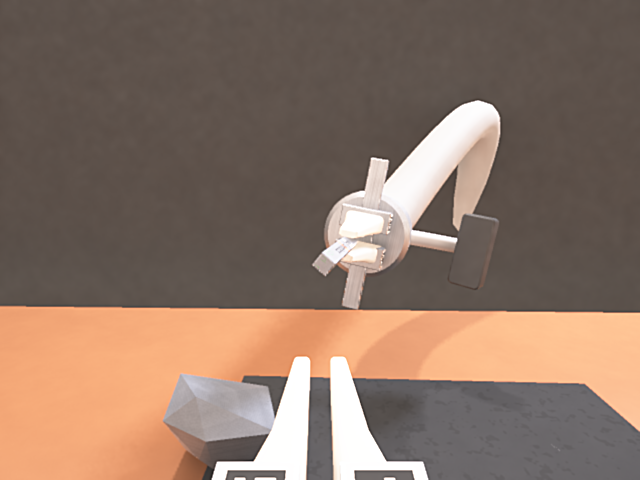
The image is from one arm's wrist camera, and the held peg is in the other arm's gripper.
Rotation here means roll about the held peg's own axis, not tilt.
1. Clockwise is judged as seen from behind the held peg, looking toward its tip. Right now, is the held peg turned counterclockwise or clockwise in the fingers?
counterclockwise
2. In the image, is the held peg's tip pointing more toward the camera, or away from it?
toward
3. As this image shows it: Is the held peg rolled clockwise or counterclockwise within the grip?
clockwise
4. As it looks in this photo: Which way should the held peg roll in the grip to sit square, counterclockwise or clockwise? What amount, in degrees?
29 deg counterclockwise
